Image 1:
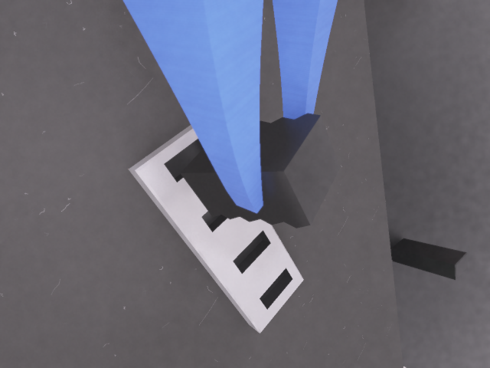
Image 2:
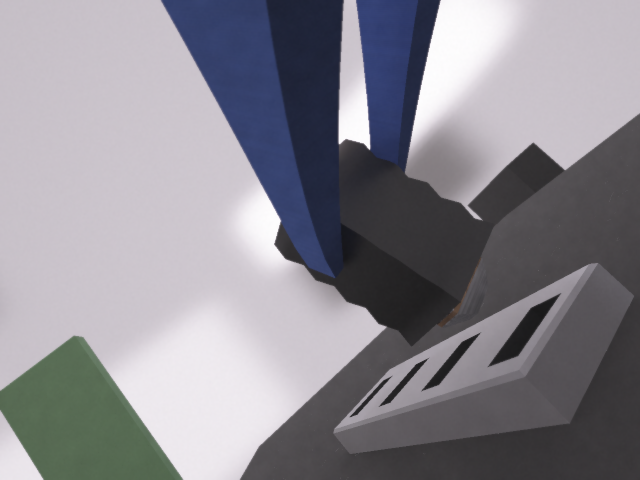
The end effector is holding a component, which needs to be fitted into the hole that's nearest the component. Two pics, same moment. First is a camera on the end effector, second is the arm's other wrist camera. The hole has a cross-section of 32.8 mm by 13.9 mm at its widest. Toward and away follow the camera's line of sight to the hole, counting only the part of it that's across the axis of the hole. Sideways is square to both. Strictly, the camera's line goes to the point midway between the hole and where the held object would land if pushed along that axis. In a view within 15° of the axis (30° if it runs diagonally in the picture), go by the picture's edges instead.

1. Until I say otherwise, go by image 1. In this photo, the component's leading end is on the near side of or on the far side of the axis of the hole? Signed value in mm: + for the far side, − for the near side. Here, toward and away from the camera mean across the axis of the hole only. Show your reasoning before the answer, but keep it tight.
Image 1: tip at (206, 171), hole at (190, 157)
Image 2: tip at (479, 302), hole at (525, 329)
Let g be the gap along the axis, d the offset away from image 1's camera, and s the offset downward in image 1
s ≈ 7.9 mm
In image 1 it looks 8.9 mm out along the axis: 0.41 g + 0.91 d - 0.05 s = 8.9
In image 2 it looks 15.5 mm out along the axis: 0.97 g - 0.03 d + 0.26 s = 15.5
Solving: g = 14.0 mm, d = 3.9 mm
Answer: 3.9
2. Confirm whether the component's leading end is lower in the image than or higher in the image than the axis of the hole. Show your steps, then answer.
Tip at (206, 171), hole at (190, 157)
Gap along the axis ≈ 14.0 mm
Pushed straight in, it lands at (195, 170)
Its miss has a component of 12.6 px toward the bottom of the picture
Scale that way ≈ 1.6 px/mm
Offset = 12.6 / 1.6 = 7.9 mm
Answer: Lower
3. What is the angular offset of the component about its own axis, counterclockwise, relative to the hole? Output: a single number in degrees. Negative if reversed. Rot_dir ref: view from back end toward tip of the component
4
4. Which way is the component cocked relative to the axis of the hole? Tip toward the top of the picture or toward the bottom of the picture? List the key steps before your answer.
Tip at (206, 171)
50 mm back along its center line: (273, 170)
If it were straight, that would be at (256, 176)
The difference has a component of 7.1 px toward the top of the picture
At about 2.13 px/mm, that's 7.1 / 2.13 = 3.3 mm
Its back end leans asin(3.3 / 50) = 4° that way, so its tip points toward the bottom of the picture
Answer: Down
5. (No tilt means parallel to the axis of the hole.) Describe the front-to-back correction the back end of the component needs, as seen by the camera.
Leaning toward the camera
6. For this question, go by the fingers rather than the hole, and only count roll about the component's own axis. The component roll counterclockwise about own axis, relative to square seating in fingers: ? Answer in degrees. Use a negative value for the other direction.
4
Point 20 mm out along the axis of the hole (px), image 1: (205, 158)
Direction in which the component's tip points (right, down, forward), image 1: [-0.74, -0.03, 0.67]
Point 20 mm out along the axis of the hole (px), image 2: (479, 283)
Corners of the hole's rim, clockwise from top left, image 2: (530, 307), (561, 292), (518, 356), (487, 367)
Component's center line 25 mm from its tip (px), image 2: (418, 262)
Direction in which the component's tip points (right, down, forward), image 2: [0.82, 0.55, -0.15]
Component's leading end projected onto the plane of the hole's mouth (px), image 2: (509, 333)
